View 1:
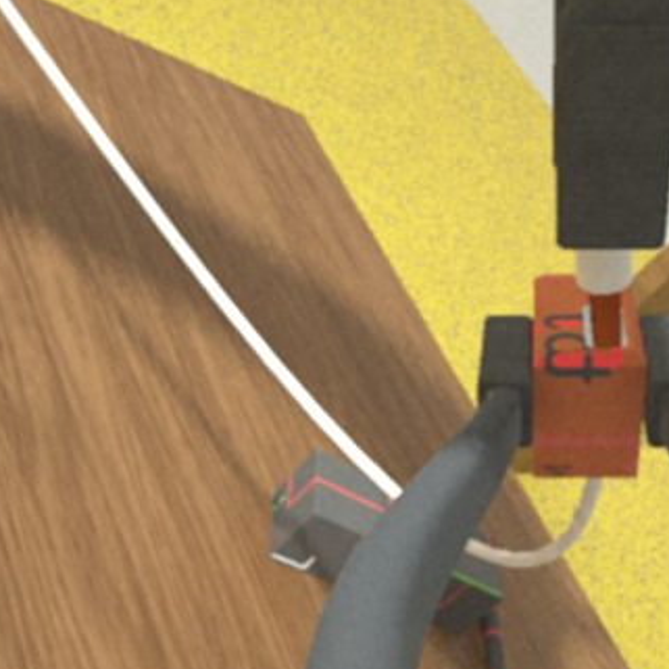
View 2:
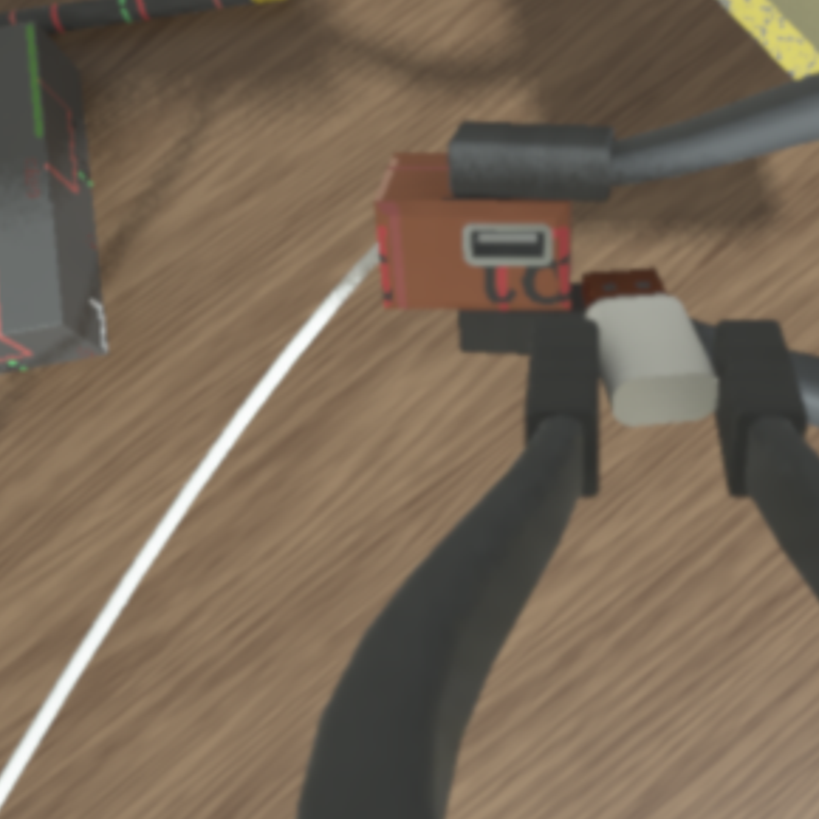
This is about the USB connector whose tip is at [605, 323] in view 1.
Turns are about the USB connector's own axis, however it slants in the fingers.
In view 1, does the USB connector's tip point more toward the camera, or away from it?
away

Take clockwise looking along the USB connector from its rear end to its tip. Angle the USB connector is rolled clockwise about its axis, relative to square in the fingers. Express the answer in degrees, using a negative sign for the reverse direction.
0
